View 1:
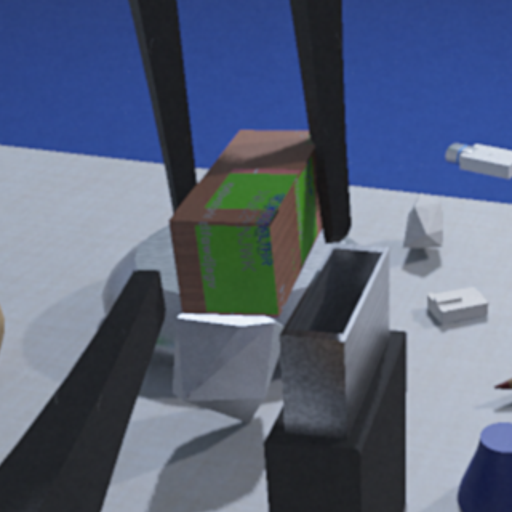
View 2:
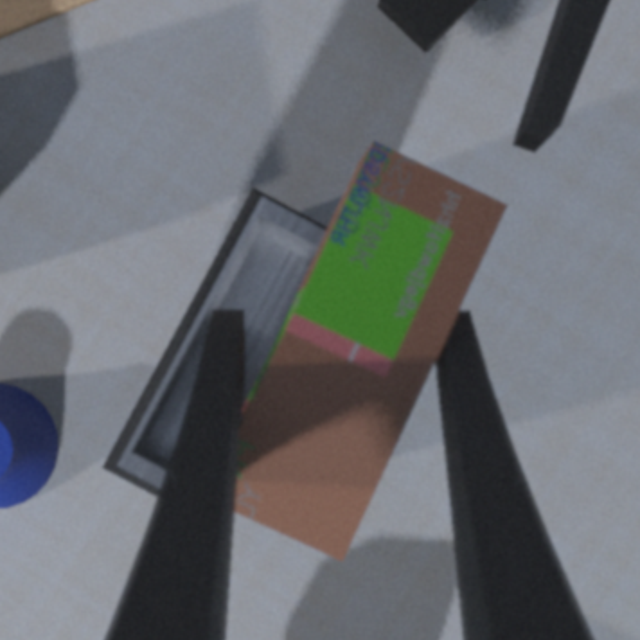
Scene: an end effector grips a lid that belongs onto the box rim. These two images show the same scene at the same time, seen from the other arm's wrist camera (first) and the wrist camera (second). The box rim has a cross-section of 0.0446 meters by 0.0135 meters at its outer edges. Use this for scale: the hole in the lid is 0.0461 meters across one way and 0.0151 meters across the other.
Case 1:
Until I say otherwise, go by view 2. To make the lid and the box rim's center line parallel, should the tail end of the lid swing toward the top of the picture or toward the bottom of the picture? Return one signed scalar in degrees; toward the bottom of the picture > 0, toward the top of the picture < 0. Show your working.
Lower end at [344, 352]
10 mm back along its center line: [350, 352]
If it were straight, that would be at [348, 350]
The difference has a component of 1.4 px toward the bottom of the picture
At about 7.51 px/mm, that's 1.4 / 7.51 = 0.2 mm
Its tail end leans asin(0.2 / 10) = 1° that way, so its lower end points toward the top of the picture
=> -1

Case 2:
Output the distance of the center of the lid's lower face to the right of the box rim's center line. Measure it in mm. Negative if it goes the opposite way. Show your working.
Lower end at [344, 352], box rim at [230, 352]
Gap along the axis ≈ 8.8 mm
Pushed straight on, it lands at [340, 354]
Its miss has a component of 109.8 px to the right
Scale that way ≈ 6.85 px/mm
Offset = 109.8 / 6.85 = 16.0 mm
=> 16.0

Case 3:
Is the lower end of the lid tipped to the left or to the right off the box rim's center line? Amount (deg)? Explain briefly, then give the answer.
Lower end at [344, 352]
10 mm back along its center line: [350, 352]
If it were straight, that would be at [348, 350]
The difference has a component of 2.6 px to the right
At about 7.5 px/mm, that's 2.6 / 7.5 = 0.3 mm
Its tail end leans asin(0.3 / 10) = 2° that way, so its lower end points to the left
=> Left, 2°

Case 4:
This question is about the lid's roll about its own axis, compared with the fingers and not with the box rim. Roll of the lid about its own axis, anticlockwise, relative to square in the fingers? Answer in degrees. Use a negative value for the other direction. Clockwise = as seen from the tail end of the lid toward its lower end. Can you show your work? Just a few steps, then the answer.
Across its lower end, its midline runs from [268, 515] to [419, 191]
Square in the fingers, that would run from [343, 531] to [345, 174]
So it's rolled about 25° clockwise
=> -25

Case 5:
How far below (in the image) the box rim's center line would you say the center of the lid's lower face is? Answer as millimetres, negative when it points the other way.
0.3

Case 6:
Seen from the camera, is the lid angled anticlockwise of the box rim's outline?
Yes
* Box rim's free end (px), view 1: [338, 287]
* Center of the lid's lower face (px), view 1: [262, 260]
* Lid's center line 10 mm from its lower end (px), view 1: [258, 216]
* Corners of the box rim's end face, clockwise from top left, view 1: [333, 242], [389, 247], [344, 341], [279, 334]
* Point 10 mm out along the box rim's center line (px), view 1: [337, 246]
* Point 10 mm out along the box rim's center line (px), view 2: [229, 350]
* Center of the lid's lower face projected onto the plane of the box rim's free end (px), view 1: [265, 297]
